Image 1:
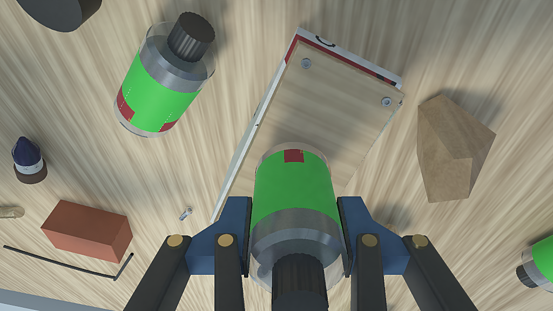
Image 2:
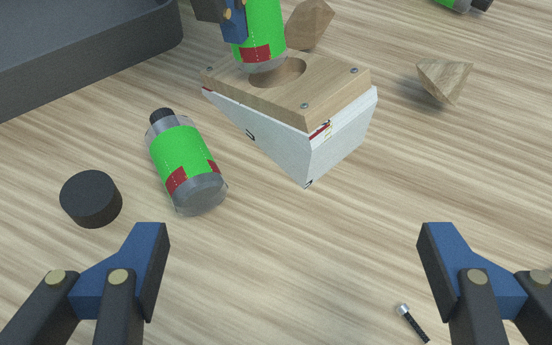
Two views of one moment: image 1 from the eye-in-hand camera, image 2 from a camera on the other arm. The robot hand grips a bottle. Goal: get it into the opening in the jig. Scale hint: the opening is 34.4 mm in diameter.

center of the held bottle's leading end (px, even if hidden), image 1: x=292, y=170
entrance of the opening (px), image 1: x=293, y=176
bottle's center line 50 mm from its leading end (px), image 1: x=297, y=265
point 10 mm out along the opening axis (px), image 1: x=294, y=188
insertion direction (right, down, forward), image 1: [0.00, -0.44, 0.90]
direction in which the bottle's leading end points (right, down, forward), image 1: [0.00, -0.53, 0.85]
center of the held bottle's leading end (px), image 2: x=262, y=61
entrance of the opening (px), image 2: x=277, y=72
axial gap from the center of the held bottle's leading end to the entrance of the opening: 7 mm
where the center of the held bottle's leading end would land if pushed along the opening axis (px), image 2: x=265, y=72
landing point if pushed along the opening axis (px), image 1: x=291, y=162

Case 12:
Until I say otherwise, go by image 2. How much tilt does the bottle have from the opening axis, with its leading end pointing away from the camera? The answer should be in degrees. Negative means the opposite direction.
3

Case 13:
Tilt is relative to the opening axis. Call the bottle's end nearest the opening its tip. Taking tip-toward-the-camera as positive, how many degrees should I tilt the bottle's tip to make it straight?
3 degrees

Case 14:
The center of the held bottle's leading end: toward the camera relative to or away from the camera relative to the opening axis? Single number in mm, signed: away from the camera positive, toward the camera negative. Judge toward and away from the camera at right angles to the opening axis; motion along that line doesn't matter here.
3
